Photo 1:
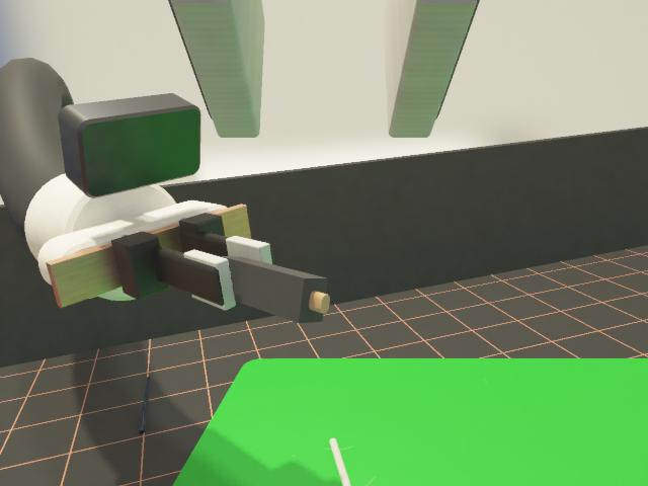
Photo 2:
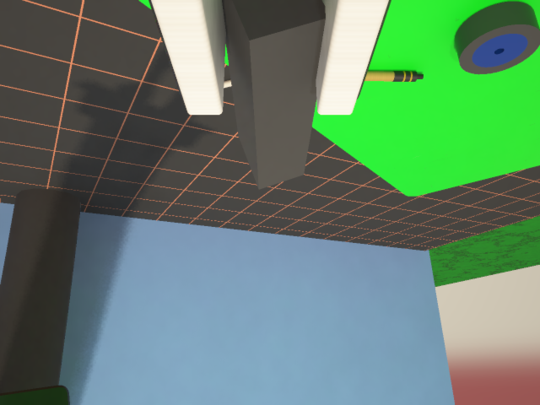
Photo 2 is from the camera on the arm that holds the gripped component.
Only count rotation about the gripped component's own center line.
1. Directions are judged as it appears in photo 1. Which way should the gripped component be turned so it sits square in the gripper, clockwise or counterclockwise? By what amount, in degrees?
counterclockwise, 20°
